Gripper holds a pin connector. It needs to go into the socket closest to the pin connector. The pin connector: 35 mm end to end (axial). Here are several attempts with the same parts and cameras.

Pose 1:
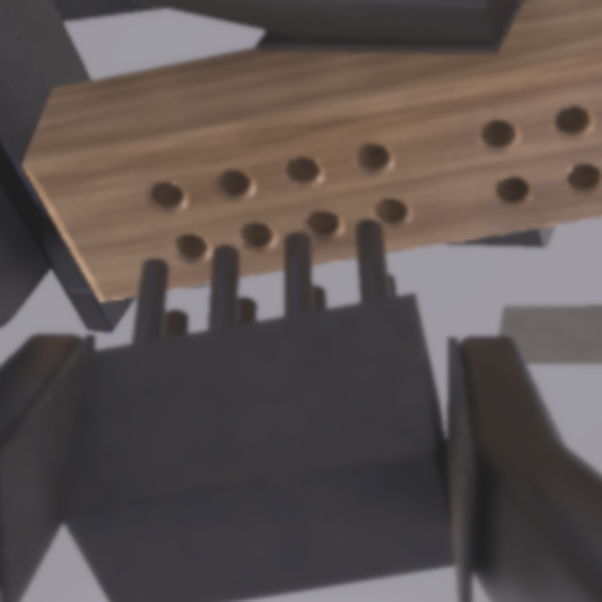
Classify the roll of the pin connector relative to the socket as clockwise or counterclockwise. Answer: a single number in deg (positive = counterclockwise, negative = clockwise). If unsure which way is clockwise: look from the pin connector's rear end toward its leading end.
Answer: -4
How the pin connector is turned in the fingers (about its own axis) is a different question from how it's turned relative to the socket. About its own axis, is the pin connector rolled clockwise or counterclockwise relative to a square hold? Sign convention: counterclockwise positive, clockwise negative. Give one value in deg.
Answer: +10
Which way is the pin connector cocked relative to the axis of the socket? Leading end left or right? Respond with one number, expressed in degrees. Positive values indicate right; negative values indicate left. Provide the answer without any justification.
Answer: -5
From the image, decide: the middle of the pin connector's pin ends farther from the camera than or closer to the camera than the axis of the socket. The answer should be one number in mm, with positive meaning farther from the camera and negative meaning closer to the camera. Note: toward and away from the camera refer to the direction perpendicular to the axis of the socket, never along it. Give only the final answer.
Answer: +5.4

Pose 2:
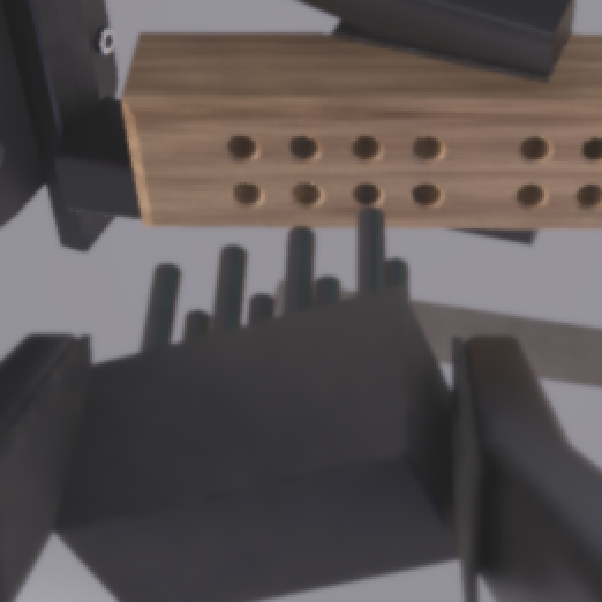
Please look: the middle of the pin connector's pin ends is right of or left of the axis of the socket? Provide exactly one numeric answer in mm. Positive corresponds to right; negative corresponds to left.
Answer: -5.5
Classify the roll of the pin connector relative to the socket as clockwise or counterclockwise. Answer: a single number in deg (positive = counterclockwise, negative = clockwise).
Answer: +19
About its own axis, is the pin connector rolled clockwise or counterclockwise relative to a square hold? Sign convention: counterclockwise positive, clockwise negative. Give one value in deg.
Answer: +19
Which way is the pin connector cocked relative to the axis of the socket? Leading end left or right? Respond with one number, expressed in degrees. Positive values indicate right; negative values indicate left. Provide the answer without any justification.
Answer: -2
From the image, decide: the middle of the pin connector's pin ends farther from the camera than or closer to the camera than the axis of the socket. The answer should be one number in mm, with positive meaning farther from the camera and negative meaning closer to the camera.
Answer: -7.2

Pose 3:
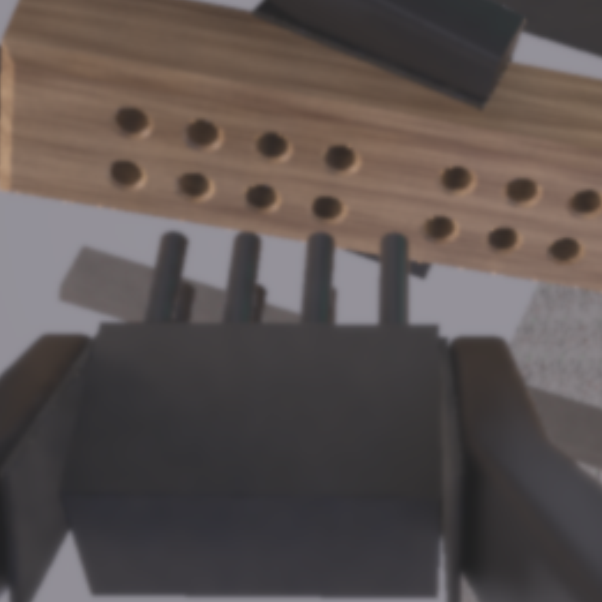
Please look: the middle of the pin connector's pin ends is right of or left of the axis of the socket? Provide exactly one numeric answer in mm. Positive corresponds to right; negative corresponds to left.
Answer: +7.6
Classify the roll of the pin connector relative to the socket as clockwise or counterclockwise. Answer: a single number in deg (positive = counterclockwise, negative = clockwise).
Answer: +13
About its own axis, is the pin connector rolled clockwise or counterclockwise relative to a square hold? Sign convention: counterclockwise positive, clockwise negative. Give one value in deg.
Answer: 0
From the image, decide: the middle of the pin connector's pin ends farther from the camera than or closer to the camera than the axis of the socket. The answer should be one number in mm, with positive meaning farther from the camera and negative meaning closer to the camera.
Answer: +3.1

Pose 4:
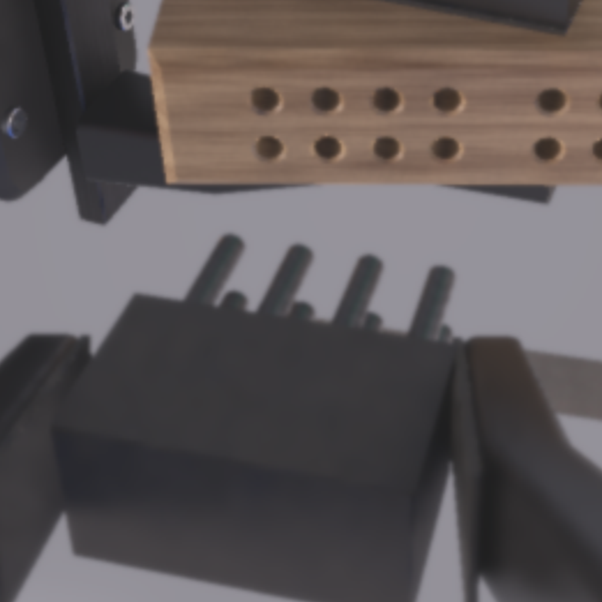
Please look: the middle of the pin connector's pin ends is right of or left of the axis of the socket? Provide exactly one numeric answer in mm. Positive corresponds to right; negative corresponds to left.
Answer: -1.4
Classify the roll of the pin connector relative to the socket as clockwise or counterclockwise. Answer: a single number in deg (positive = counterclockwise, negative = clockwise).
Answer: 0
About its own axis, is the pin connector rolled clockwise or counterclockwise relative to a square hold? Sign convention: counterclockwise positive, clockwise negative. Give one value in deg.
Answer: -1
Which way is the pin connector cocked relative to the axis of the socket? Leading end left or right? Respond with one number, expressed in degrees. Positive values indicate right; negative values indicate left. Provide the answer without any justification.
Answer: +13
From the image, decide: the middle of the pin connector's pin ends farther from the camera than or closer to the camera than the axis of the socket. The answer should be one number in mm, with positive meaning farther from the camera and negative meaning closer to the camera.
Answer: -1.5

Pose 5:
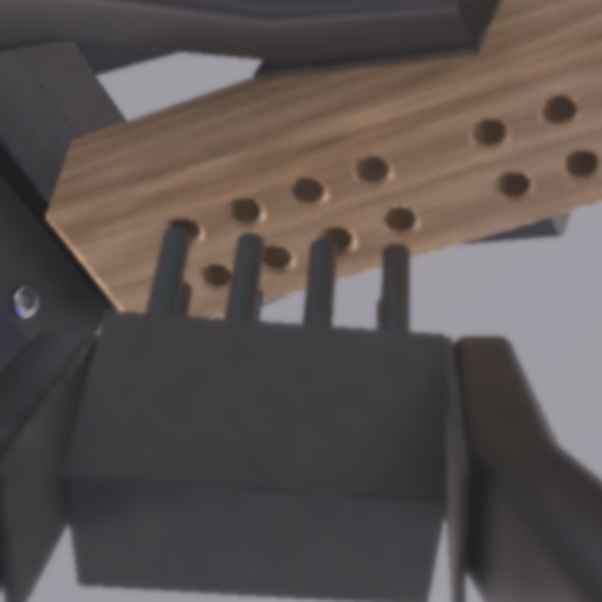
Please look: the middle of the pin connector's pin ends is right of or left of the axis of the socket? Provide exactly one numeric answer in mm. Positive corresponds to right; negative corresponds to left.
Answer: 0.0
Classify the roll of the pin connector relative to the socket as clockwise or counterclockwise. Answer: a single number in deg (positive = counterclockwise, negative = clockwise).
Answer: -28
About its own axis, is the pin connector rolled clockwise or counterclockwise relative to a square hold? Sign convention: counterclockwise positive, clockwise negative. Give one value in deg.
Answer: -5
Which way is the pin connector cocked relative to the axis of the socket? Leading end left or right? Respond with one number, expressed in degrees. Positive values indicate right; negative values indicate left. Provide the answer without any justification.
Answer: 0
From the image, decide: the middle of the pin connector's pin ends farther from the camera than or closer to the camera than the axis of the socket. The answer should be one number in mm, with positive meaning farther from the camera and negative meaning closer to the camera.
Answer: 0.0

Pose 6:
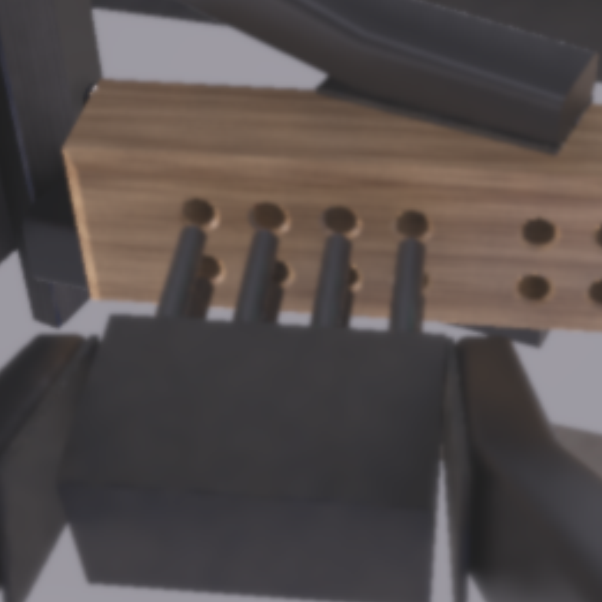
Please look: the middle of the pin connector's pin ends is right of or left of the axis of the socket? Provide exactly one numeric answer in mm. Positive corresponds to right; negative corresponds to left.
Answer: +0.3
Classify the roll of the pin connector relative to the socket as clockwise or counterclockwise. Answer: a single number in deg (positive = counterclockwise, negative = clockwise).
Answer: 0
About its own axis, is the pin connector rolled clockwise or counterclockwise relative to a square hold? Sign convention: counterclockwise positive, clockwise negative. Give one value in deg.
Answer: 0
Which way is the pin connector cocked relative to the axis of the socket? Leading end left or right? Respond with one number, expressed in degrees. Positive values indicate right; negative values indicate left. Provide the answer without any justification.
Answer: -2
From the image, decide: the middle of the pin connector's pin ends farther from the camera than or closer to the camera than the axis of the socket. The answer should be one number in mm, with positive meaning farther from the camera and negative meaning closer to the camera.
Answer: +0.2

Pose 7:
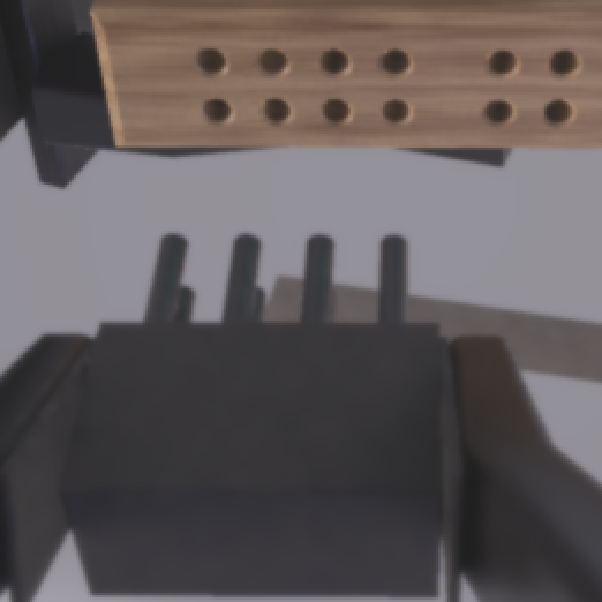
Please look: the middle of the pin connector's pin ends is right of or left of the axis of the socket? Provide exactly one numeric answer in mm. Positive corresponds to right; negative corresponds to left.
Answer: 0.0
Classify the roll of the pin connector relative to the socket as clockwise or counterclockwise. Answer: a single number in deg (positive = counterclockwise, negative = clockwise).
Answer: 0
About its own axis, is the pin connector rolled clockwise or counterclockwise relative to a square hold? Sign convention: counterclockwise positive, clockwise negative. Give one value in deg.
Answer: 0
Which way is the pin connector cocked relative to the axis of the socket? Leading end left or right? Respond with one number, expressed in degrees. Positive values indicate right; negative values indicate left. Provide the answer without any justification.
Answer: 0
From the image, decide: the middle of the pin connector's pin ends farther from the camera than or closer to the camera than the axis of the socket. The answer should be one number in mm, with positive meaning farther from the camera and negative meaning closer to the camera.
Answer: 0.0

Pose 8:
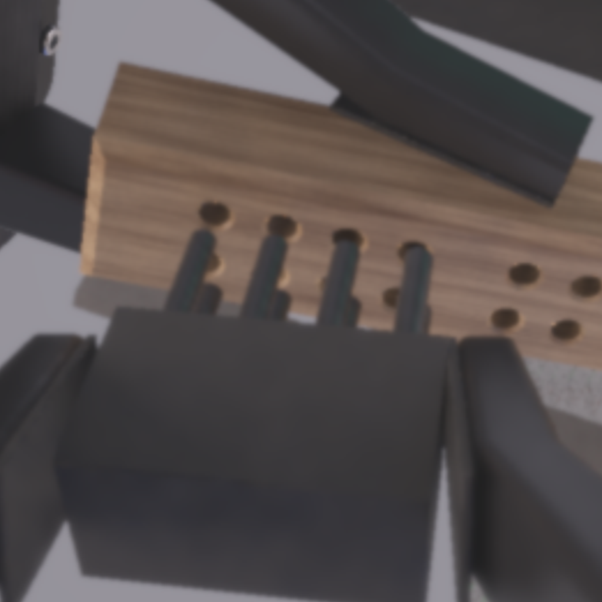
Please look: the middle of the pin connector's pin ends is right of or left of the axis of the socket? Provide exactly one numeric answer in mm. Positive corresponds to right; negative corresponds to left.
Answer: +0.6
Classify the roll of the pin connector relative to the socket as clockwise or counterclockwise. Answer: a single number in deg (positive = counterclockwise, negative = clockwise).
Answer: +13
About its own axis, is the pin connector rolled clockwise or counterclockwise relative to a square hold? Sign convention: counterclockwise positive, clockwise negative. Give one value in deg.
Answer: 0
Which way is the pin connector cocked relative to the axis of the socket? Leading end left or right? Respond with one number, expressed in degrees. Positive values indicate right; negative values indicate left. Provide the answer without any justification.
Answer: +5
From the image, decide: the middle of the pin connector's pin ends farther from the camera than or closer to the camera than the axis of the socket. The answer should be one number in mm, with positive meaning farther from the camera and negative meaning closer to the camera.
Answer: -6.1
